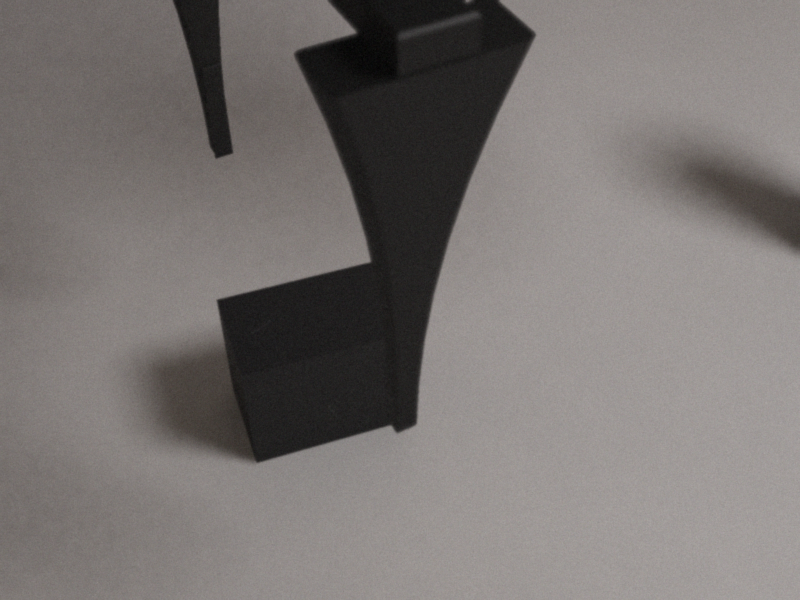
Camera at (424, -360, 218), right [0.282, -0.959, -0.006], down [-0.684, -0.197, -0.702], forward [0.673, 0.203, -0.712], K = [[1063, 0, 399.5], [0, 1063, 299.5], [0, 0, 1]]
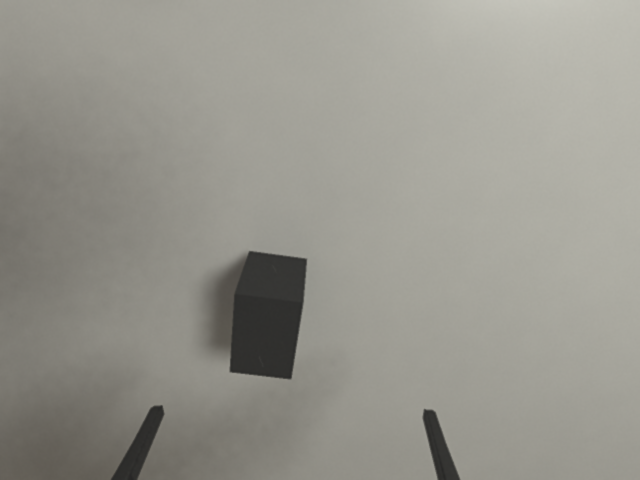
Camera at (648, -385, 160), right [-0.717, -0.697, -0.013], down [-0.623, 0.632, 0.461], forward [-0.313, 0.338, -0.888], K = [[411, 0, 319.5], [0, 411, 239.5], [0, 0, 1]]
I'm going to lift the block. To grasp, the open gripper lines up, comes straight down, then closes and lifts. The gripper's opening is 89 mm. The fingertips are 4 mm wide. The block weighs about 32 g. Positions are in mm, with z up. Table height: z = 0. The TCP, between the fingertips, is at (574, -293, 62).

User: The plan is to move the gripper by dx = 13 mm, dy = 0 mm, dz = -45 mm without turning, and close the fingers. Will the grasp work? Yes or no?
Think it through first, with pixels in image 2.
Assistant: Open fingertips: (175, 309) and (381, 311)
Their height above the table: 17 mm
Way in: clear.
The fingers overlap it by 16 mm from their tips.
Width at the pads: 27 mm
Once gripped, the pads press on it about 10° from head-on.
Weight: about 32 g
Center of mass: (269, 313), 2 mm horizontally from the middle of where it's gripped
The pads can hold that.
Answer: Yes
